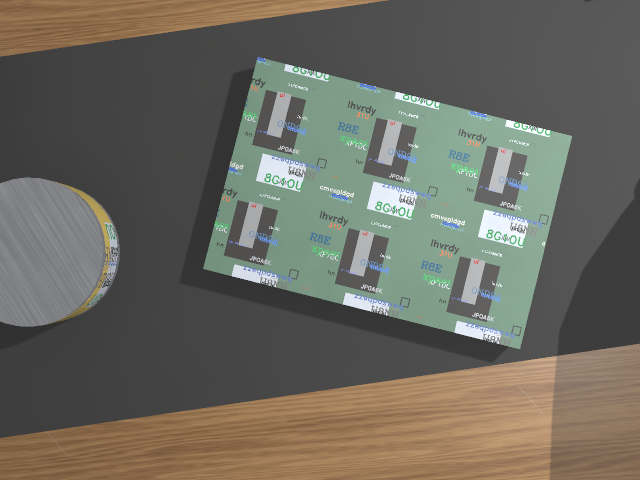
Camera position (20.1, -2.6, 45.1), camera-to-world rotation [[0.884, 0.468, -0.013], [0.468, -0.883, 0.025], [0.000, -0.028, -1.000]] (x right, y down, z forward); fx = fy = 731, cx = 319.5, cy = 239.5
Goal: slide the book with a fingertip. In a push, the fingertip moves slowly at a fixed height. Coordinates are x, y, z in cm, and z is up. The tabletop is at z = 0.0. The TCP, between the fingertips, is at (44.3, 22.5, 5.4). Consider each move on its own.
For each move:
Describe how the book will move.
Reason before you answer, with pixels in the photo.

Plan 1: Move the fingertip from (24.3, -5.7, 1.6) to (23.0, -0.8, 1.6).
Center of mass: (386, 203)
Path: (357, 337) to (376, 255)
Looking along the push, its line passes 0.1 cm right of the center of mass.
That leaves almost no lever to turn it.
Answer: It slides along with almost no turn.

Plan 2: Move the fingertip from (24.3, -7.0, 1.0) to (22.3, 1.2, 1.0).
Center of mass: (386, 203)
Path: (347, 357) to (381, 221)
The line of the push goes through the center of mass.
That leaves almost no lever to turn it.
Answer: It slides along with almost no turn.

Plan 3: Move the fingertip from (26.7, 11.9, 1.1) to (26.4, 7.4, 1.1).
Center of mass: (386, 203)
Path: (527, 99) to (489, 162)
Looking along the push, its line passes 4.0 cm left of the center of mass.
Pushing on the left turns it clockwise.
Answer: It slides, and turns clockwise by about 10° (seen from above).

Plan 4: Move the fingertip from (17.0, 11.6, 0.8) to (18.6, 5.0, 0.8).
Center of mass: (386, 203)
Path: (383, 30) to (355, 137)
Looking along the push, its line passes 2.8 cm right of the center of mass.
Pushing on the right turns it counterclockwise.
Answer: It slides, and turns counterclockwise by about 10° (seen from above).

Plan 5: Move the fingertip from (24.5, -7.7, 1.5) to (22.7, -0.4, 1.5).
Center of mass: (386, 203)
Path: (345, 369) to (376, 246)
The line of the push goes through the center of mass.
That leaves almost no lever to turn it.
Answer: It slides along with almost no turn.

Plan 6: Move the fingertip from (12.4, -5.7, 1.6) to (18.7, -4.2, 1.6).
Center of mass: (386, 203)
Path: (181, 245) to (285, 272)
Looking along the push, its line passes 5.5 cm right of the center of mass.
Pushing on the right turns it counterclockwise.
Answer: It slides, and turns counterclockwise by about 15° (seen from above).
